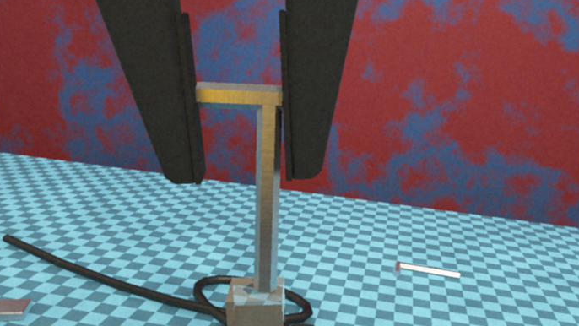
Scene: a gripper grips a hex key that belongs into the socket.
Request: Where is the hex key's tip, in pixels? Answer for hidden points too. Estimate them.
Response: x=265, y=289
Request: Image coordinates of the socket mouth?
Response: x=255, y=288
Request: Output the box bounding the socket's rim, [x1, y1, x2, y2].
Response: [243, 283, 268, 294]
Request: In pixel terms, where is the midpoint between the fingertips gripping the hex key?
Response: x=245, y=176
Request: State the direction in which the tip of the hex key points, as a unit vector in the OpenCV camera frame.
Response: [-0.04, 0.97, 0.24]
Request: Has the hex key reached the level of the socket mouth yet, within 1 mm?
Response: yes
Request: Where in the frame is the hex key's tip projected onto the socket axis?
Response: x=255, y=287
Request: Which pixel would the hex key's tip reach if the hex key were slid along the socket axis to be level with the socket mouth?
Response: x=265, y=291
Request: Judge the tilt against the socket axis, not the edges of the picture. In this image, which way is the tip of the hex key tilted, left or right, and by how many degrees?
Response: Left, 4 degrees
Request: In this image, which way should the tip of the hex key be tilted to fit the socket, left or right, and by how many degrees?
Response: Right, 4 degrees
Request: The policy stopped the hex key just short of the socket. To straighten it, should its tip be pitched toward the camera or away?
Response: Its tip should be pitched away from the camera.
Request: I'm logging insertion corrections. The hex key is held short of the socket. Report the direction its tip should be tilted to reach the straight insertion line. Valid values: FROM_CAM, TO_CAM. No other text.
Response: FROM_CAM
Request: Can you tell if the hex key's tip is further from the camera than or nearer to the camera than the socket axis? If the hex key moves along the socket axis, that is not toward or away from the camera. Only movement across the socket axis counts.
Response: nearer
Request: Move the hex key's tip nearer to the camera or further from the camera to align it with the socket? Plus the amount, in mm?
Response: 2 mm further
